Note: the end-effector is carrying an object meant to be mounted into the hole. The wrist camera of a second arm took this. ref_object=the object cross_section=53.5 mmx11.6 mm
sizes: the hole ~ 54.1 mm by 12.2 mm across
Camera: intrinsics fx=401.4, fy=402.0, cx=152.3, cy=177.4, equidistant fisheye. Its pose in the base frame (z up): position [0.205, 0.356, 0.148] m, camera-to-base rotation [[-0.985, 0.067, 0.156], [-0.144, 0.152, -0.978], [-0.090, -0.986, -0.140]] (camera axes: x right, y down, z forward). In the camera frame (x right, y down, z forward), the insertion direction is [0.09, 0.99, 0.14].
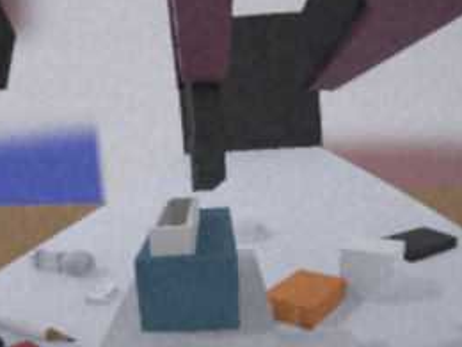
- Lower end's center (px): (206,186)
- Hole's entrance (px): (176,210)
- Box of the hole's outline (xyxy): [155, 197, 192, 226]
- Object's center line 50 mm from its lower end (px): (200,83)
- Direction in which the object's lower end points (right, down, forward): [0.04, 0.99, -0.12]
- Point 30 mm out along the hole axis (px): (171,144)
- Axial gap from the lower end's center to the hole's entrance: 9.4 mm
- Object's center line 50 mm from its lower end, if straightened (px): (198,77)
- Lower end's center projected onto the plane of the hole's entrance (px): (208,206)
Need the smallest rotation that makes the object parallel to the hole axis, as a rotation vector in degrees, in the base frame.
[-15, 0, 0]
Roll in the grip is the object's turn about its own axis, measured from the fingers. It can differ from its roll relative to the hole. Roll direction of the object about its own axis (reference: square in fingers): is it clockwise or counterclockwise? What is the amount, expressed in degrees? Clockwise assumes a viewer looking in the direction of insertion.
Clockwise, 0.3°
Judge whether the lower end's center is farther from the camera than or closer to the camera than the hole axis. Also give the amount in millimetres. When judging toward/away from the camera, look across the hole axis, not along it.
Unclear from this view: somewhere between 2.0 mm closer and 13.0 mm farther. I'd look again from closer, or from another side.
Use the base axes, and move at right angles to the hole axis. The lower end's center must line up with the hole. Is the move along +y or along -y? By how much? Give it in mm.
Can't tell exactly from this view: probably between 5.0 mm -y and 9.0 mm +y. A closer look or another angle would help.
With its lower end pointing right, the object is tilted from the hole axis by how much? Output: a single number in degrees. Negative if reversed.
-1.4
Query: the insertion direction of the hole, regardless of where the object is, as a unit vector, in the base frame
[0.00, 0.00, -1.00]
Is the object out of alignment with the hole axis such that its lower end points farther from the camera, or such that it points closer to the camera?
Closer
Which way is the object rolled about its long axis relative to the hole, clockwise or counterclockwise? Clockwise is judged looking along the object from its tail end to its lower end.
Counterclockwise
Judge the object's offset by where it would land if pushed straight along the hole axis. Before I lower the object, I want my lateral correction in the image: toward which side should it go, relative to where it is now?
The left.
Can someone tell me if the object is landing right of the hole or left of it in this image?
It's landing right of it.
